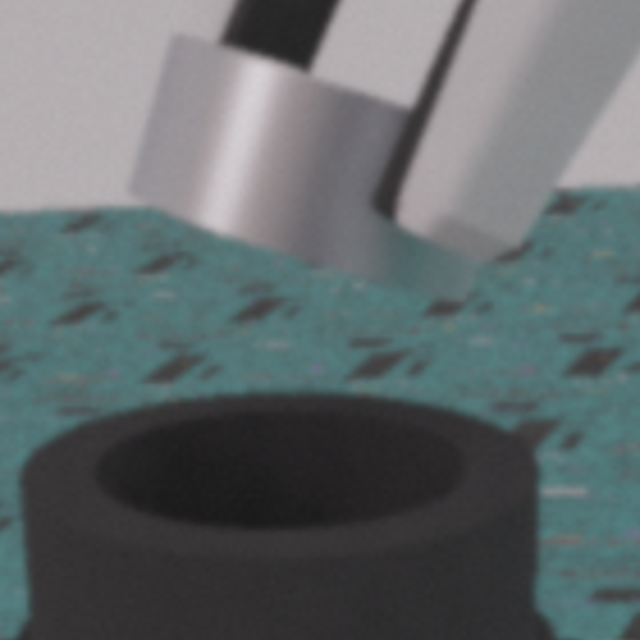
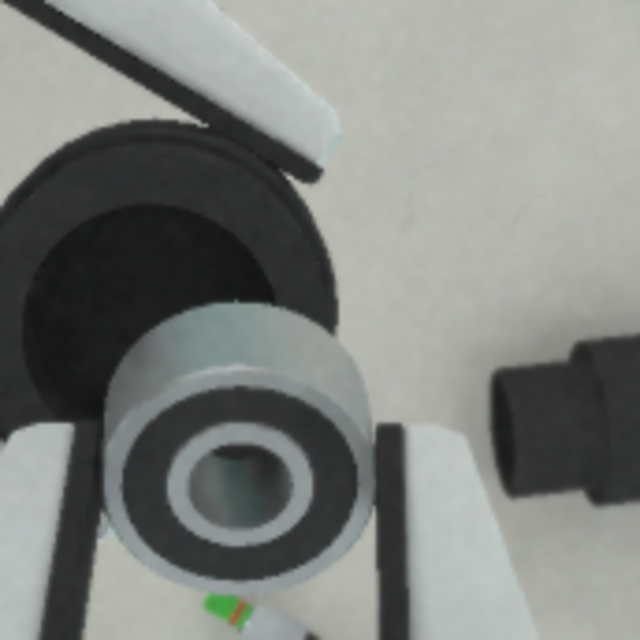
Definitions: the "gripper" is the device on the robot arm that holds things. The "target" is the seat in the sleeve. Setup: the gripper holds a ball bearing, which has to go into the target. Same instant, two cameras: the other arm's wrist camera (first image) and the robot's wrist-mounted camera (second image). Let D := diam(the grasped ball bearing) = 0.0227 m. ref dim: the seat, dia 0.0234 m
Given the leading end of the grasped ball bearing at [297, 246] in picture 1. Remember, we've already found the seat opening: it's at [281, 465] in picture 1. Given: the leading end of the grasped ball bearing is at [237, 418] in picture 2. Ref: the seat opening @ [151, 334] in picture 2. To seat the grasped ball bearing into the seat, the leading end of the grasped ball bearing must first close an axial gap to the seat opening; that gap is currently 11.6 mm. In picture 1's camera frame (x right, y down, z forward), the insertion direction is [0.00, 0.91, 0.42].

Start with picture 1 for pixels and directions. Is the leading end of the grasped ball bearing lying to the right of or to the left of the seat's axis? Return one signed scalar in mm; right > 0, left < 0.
+1.3

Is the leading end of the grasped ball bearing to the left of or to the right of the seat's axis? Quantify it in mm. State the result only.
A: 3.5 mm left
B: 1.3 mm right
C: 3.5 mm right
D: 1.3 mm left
B

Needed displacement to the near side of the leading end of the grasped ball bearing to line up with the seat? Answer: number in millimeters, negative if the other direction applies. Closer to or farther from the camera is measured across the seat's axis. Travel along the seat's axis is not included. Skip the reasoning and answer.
+9.2

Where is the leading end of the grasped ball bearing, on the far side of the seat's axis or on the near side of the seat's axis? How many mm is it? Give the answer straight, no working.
far side, 9.2 mm

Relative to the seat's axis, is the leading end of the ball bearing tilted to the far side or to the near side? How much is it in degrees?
near side, 10°

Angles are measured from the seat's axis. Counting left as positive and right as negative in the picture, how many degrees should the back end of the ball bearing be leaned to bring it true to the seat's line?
18°

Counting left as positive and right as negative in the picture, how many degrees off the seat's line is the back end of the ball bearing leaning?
-18°
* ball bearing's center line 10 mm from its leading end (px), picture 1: [343, 92]
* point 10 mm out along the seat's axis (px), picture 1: [277, 308]
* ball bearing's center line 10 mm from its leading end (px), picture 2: [240, 485]
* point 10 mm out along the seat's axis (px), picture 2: [148, 353]
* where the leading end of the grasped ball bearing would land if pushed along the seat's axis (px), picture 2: [236, 391]
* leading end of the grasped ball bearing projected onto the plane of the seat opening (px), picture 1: [300, 421]

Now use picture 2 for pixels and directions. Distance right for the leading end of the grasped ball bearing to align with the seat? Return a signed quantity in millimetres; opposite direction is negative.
-7.6

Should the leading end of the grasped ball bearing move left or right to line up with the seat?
left
